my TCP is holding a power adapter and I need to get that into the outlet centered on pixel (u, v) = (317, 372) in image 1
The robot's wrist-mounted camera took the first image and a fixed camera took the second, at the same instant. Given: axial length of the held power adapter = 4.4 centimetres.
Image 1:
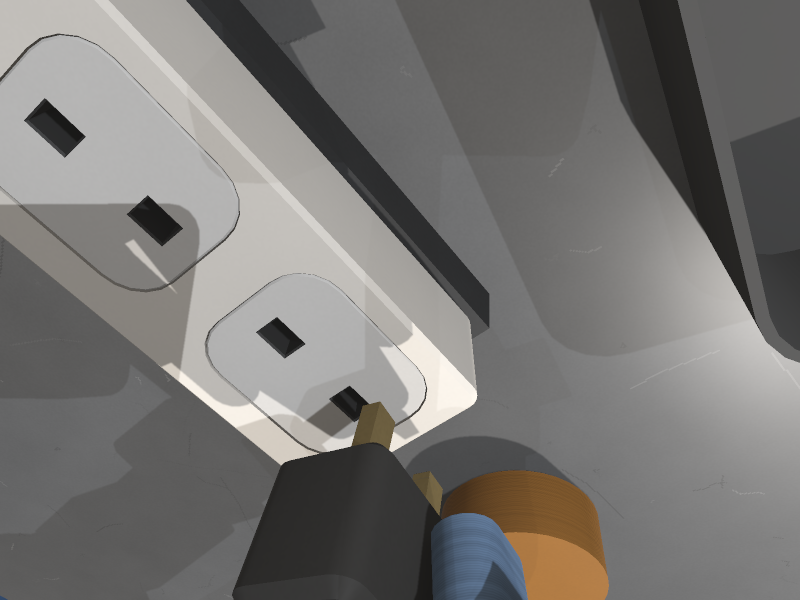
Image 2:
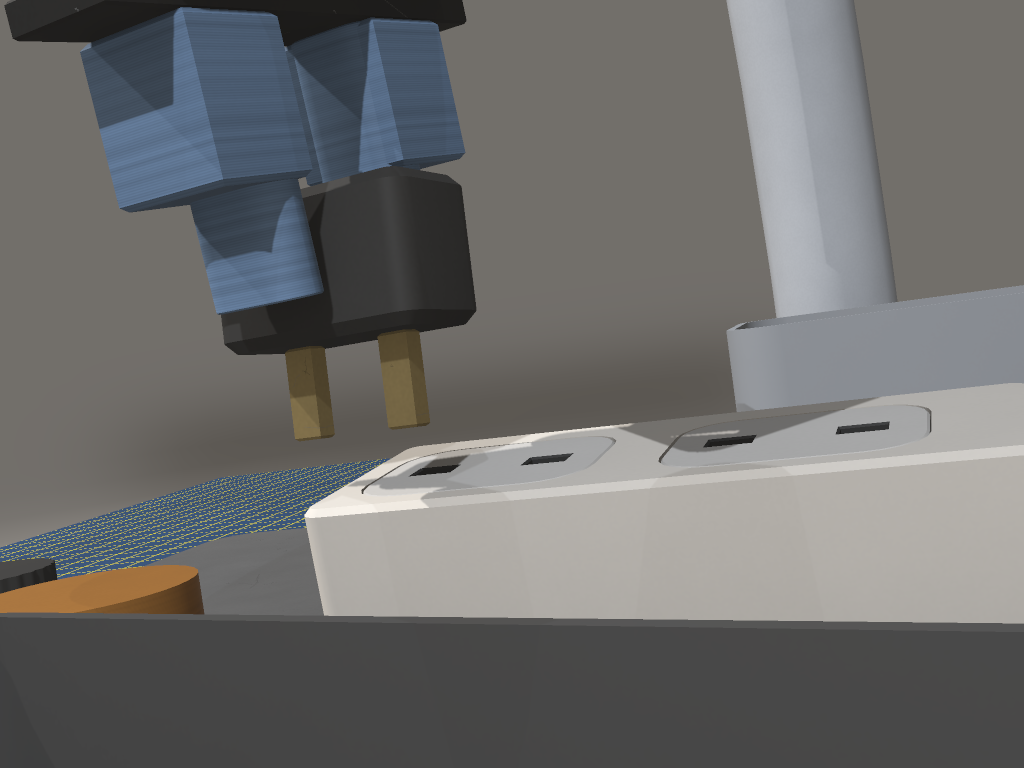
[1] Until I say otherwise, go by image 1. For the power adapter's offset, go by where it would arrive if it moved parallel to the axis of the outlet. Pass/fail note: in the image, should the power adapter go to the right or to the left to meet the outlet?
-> To the left
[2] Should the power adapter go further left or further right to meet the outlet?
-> left
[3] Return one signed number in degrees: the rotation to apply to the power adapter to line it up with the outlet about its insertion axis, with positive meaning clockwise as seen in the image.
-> -12
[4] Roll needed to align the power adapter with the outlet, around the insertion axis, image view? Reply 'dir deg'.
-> ccw 12
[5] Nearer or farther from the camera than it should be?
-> farther
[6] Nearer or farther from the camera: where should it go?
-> nearer
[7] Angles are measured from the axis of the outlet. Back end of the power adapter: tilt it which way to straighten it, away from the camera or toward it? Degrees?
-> Toward the camera, 8°
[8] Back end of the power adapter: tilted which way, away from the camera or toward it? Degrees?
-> Away from the camera, 8°
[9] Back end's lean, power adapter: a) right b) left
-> b
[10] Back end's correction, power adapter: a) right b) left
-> a
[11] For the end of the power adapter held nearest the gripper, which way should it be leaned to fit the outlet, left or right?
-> right
